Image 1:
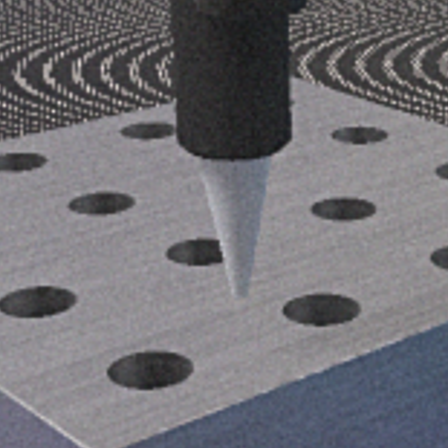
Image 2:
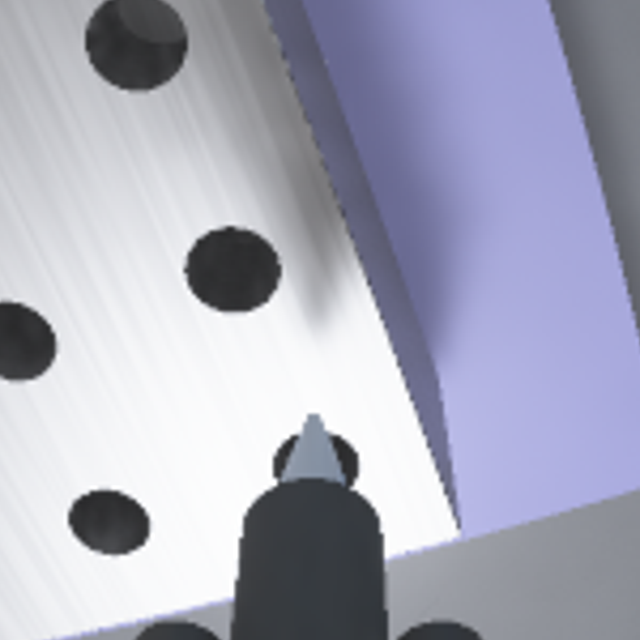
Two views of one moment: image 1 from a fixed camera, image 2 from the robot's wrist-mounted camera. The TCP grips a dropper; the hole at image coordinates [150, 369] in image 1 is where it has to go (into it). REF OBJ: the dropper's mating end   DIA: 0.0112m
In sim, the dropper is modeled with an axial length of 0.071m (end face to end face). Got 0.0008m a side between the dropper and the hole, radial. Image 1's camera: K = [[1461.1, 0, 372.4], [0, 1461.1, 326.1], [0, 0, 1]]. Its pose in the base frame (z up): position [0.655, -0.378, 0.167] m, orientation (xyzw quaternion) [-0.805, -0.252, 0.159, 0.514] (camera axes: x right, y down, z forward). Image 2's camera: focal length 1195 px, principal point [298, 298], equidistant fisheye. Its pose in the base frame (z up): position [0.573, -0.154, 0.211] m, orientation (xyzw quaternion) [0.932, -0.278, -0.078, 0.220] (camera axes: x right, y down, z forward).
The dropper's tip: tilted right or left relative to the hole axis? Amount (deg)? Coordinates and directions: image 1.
0°
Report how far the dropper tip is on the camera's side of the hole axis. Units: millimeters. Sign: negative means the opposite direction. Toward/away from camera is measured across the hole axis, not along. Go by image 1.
-3.8
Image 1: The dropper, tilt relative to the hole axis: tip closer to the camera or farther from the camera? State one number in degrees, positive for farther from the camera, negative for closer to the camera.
0
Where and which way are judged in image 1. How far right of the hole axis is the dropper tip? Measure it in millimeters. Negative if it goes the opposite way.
13.8
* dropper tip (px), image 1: [240, 295]
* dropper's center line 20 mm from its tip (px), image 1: [235, 168]
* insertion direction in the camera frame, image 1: [0.00, 0.91, 0.42]
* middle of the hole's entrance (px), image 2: [316, 466]
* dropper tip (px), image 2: [314, 419]
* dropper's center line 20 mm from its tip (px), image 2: [312, 511]
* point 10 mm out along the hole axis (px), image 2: [315, 508]
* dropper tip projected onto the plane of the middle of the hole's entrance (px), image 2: [315, 381]
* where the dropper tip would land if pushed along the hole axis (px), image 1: [242, 353]
